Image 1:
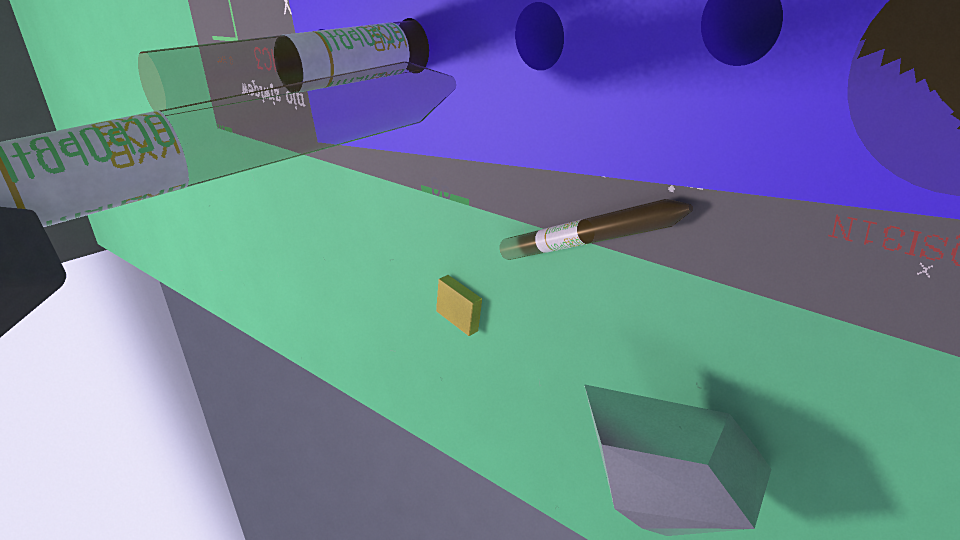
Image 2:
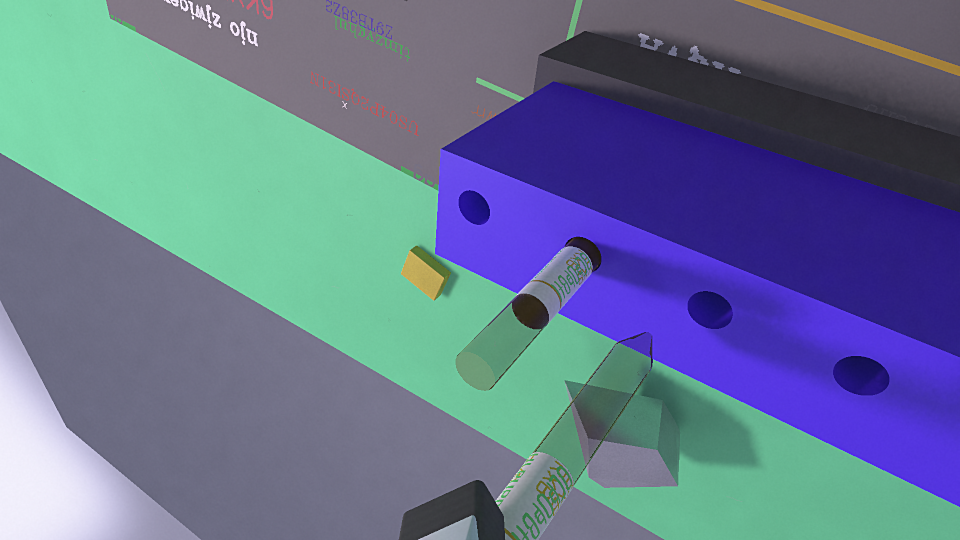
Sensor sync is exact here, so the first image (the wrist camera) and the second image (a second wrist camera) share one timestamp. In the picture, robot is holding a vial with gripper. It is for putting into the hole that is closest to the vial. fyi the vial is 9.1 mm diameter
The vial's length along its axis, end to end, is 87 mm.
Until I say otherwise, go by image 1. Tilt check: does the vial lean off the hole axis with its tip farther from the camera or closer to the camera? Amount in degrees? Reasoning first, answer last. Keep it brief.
If it were straight, the vial would be seen about 49° from end-on
It's seen about 51° from end-on
Its rear end leans 51 - 49 = 2° farther from the camera, so its tip points closer to the camera
So: Closer, 2 degrees

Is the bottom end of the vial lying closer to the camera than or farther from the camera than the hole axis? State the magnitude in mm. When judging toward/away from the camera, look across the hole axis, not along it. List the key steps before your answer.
Image 1: tip at [451, 83], hole at [538, 36]
Image 2: tip at [647, 336], hole at [709, 310]
Let g be the gap along the axis, d the offset away from image 1's camera, and s the offset downward in image 1
s ≈ 4.4 mm
In image 1 it looks 14.3 mm out along the axis: 0.66 g + 0.75 d - 0.02 s = 14.3
In image 2 it looks -8.8 mm across the axis (right is positive): -0.98 d + 0.17 s = -8.8
Solving: g = 10.7 mm, d = 9.7 mm
So: Farther, 9.7 mm

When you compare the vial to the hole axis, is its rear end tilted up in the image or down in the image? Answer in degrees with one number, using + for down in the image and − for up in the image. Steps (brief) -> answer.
Tip at [451, 83]
50 mm back along its center line: [109, 164]
If it were straight, that would be at [108, 153]
The difference has a component of 12.2 px down in the image
At about 9.57 px/mm, that's 12.2 / 9.57 = 1.3 mm
Its rear end leans asin(1.3 / 50) = 1° that way, so its tip points up in the image
So: 1
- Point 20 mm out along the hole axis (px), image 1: [441, 52]
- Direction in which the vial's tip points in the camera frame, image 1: [0.73, -0.35, 0.58]
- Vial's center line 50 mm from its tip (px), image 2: [530, 500]
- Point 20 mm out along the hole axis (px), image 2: [680, 362]
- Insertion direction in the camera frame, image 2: [0.54, -0.48, 0.68]
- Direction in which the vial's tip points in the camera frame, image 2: [0.57, -0.49, 0.65]
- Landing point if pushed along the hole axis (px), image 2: [664, 310]
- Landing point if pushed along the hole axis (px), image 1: [499, 73]
